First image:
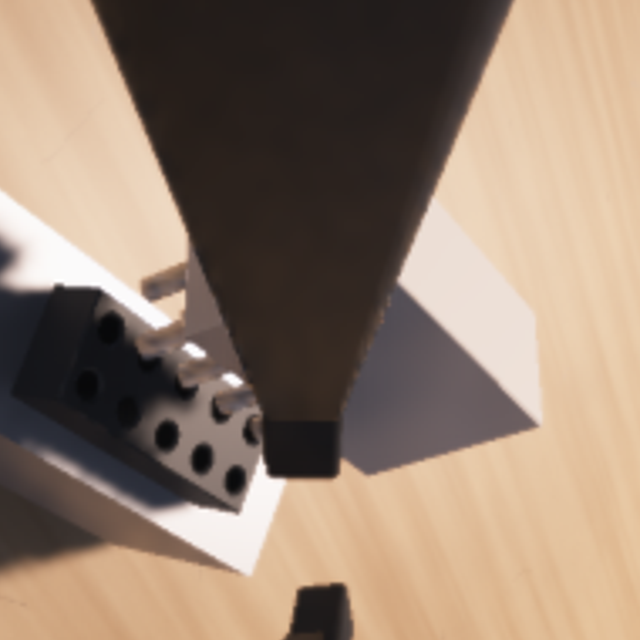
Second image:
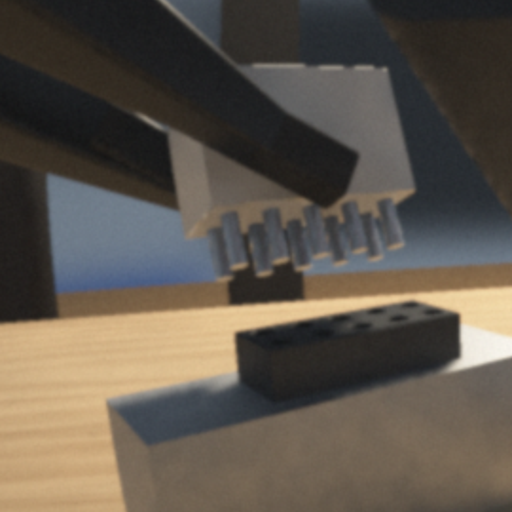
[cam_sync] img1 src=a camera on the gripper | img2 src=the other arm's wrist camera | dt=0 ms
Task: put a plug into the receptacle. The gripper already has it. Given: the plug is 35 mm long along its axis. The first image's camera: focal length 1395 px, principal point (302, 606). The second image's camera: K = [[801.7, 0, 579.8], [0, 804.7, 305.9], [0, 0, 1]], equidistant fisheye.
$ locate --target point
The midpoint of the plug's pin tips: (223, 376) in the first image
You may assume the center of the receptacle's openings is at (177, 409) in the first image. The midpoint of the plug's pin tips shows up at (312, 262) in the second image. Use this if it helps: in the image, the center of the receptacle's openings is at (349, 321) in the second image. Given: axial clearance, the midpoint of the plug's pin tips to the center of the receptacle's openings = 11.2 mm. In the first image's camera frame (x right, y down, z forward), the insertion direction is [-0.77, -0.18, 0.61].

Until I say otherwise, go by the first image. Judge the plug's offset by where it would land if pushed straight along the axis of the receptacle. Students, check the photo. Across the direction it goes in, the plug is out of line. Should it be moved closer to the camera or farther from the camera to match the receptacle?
Farther
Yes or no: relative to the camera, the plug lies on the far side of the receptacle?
No
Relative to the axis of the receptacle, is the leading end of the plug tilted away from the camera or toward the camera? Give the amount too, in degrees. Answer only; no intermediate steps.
9° toward
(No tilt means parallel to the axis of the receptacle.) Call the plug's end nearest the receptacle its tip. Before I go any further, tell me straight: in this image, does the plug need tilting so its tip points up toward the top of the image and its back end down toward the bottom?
Yes
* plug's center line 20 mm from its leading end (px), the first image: (355, 330)
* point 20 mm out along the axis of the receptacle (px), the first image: (287, 424)
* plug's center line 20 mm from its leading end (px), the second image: (290, 159)
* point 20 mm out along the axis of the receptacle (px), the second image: (344, 212)
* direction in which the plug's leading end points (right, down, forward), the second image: [0.27, 0.96, -0.07]
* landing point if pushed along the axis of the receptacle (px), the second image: (315, 322)
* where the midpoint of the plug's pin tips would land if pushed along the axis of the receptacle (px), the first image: (162, 369)
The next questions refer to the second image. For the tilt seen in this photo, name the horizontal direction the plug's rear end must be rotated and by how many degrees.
Right, 11°
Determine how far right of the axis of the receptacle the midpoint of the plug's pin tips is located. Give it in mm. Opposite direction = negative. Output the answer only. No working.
-6.3
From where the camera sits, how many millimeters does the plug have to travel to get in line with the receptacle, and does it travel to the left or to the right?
6.3 mm, to the right
